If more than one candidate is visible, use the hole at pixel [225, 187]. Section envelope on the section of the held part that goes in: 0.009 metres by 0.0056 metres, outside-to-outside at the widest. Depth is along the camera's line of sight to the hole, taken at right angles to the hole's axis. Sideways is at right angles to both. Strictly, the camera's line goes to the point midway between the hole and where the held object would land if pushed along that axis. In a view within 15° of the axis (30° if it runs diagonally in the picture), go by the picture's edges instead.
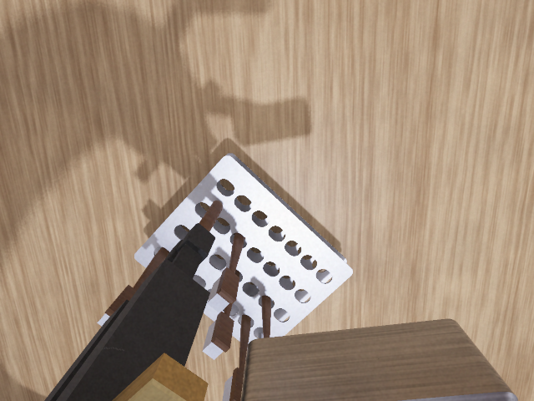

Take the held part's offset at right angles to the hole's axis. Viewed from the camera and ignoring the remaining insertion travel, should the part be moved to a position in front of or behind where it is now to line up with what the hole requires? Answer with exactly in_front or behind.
in_front
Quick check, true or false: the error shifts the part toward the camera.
False
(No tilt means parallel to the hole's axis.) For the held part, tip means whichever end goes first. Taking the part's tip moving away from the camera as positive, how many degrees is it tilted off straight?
-8°
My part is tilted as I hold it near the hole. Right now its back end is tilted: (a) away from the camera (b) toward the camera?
a
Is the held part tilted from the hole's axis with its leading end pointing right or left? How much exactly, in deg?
Right, 1°
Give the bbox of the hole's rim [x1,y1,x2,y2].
[216, 178, 234, 196]
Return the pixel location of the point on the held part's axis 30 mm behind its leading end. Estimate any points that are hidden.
(208, 220)
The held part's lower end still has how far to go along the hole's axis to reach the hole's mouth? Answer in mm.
Can't tell exactly when looking along the axis: roughly 0 to 3 mm. A look from the side would help.
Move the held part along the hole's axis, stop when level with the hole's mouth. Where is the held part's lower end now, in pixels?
(219, 203)
